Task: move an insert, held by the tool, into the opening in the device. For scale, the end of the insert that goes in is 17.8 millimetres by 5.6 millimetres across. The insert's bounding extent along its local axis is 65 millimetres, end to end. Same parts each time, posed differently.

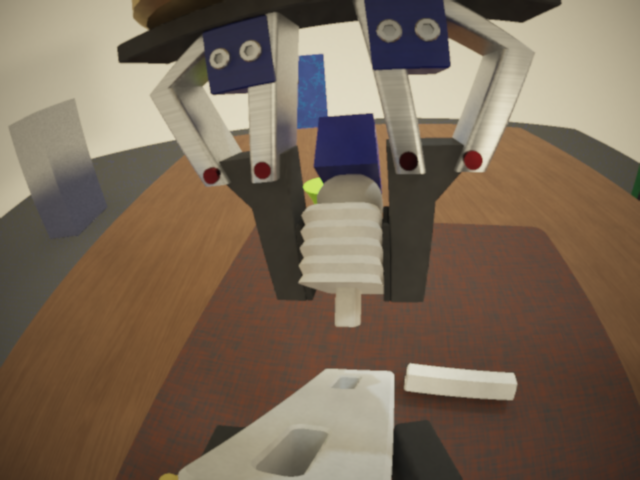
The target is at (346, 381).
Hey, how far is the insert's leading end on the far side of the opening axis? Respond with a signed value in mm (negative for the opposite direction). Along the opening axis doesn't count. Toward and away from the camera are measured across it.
0.0

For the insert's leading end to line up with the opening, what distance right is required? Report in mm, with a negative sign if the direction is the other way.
0.0

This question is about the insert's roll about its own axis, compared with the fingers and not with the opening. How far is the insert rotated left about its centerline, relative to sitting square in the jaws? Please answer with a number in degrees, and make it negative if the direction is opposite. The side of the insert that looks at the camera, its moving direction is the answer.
0

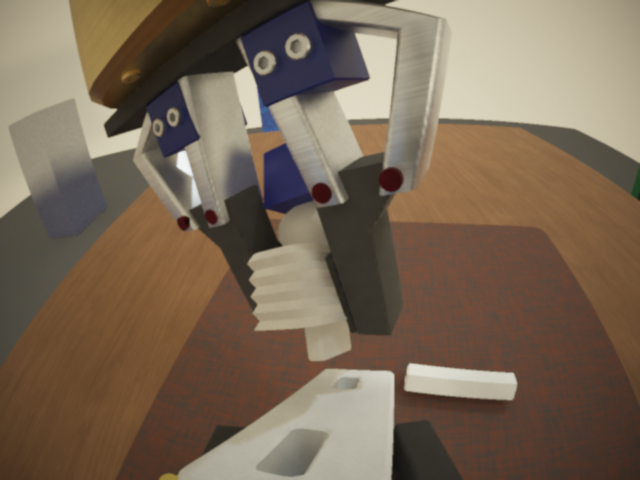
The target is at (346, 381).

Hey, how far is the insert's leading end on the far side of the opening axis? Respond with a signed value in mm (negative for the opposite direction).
0.1

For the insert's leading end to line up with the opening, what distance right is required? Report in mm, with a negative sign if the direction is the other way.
4.8

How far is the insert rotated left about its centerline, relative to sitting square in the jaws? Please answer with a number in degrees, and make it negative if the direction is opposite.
0

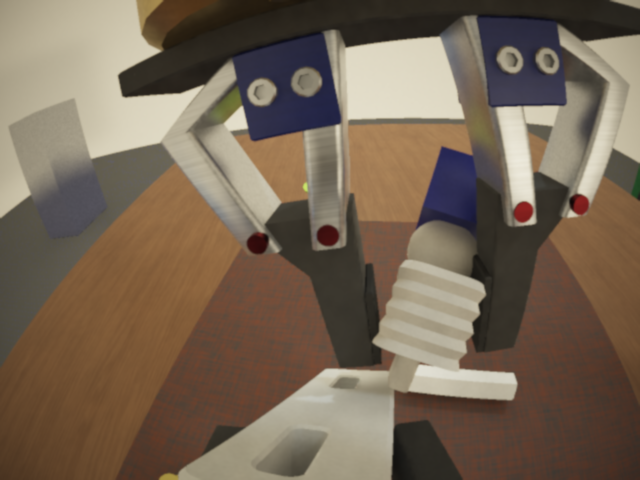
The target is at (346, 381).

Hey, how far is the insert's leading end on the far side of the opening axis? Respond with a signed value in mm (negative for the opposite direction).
-6.5

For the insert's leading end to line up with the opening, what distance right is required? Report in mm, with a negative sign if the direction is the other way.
-14.6

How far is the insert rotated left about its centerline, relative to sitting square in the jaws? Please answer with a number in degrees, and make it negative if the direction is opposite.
0

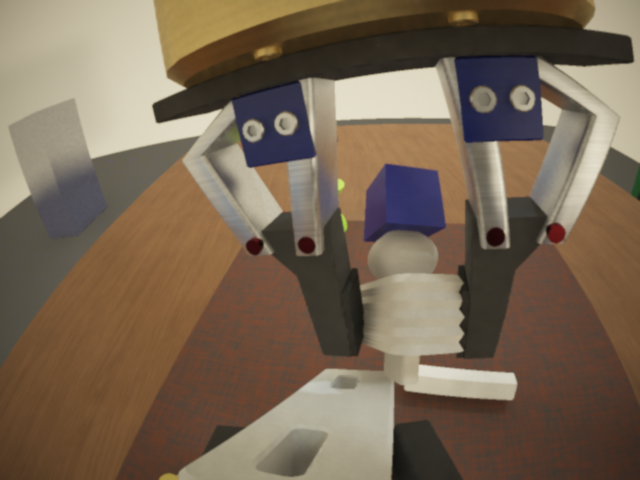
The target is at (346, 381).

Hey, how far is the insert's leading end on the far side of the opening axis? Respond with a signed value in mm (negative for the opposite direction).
4.2

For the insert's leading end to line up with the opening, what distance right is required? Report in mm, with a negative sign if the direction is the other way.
-16.3

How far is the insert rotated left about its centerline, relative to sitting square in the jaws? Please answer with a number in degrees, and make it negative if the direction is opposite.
-27

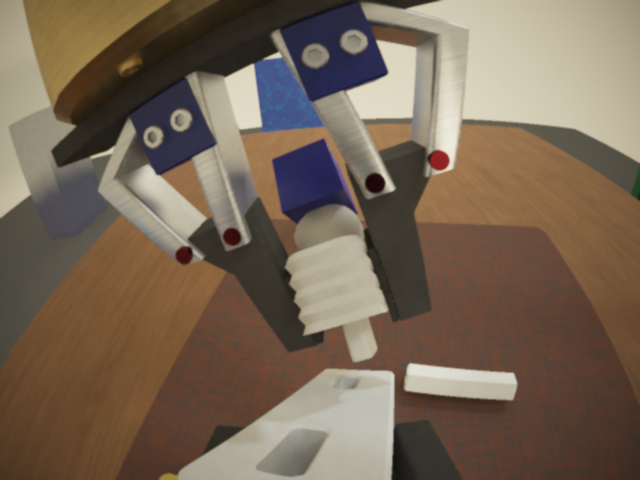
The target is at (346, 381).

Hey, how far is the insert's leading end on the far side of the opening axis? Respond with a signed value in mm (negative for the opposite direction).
-1.6

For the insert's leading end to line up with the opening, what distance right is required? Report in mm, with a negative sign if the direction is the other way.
-5.6

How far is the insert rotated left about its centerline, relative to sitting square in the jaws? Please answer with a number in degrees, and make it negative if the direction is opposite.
0

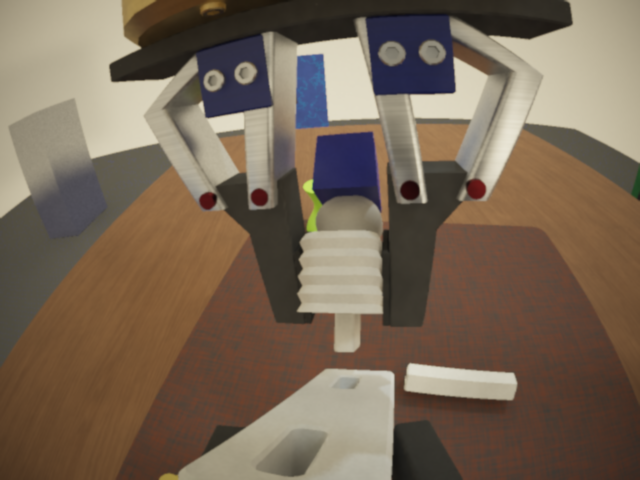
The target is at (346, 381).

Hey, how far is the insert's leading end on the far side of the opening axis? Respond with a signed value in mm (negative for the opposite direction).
0.2

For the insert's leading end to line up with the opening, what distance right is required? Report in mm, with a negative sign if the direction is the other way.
0.0

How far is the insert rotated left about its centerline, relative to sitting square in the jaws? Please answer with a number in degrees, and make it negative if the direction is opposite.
0

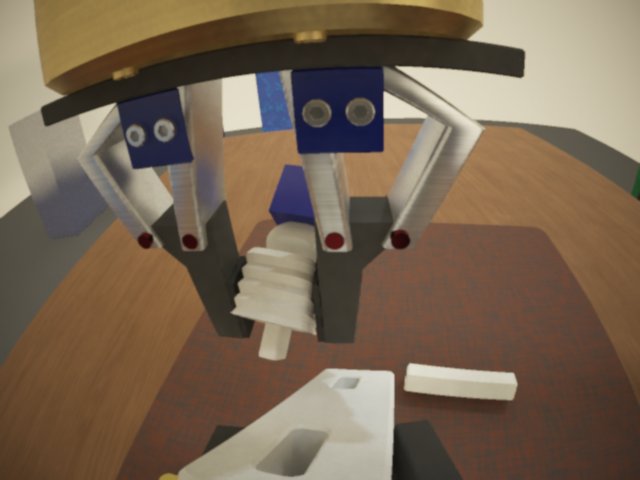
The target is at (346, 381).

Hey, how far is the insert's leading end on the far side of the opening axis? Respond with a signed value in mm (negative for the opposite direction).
10.0

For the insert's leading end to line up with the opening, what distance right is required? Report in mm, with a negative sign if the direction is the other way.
23.4

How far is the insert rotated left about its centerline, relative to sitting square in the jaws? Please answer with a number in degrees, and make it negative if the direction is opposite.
-1

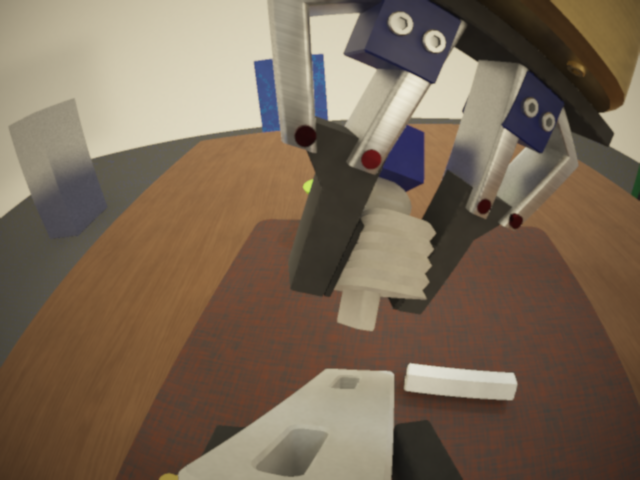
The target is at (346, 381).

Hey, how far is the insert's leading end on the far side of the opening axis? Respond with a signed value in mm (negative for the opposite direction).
1.0

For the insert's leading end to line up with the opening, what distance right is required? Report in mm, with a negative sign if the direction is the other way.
-1.7

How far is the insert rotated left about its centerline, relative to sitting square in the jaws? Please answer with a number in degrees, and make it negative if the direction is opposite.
2
